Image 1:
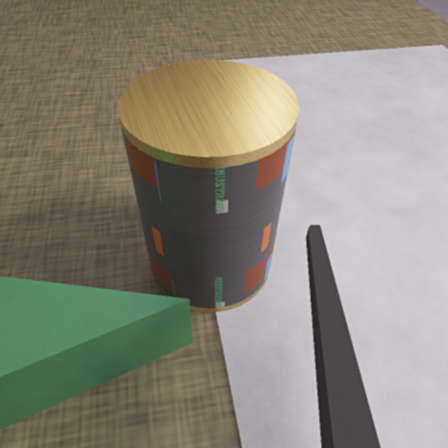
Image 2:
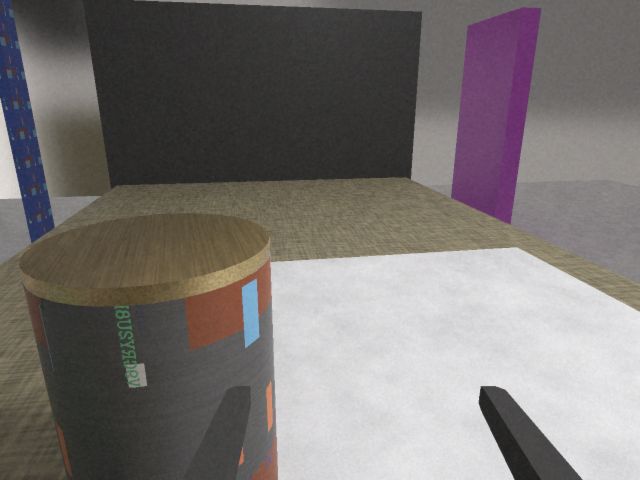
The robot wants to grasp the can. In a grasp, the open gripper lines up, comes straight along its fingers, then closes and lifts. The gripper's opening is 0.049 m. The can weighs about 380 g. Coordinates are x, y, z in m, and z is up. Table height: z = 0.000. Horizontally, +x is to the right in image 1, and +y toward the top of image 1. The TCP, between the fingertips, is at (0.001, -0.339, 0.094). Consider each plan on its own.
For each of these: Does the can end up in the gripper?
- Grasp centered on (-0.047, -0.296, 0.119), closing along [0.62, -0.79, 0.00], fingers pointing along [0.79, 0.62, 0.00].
No
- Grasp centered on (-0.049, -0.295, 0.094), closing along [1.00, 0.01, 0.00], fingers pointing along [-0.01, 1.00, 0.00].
No
